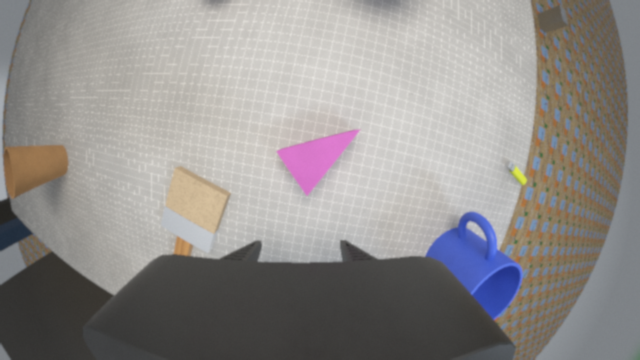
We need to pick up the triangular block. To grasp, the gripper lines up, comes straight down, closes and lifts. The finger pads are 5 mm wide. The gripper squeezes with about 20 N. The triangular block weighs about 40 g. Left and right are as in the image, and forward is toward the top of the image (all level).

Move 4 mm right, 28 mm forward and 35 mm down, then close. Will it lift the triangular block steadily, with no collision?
No
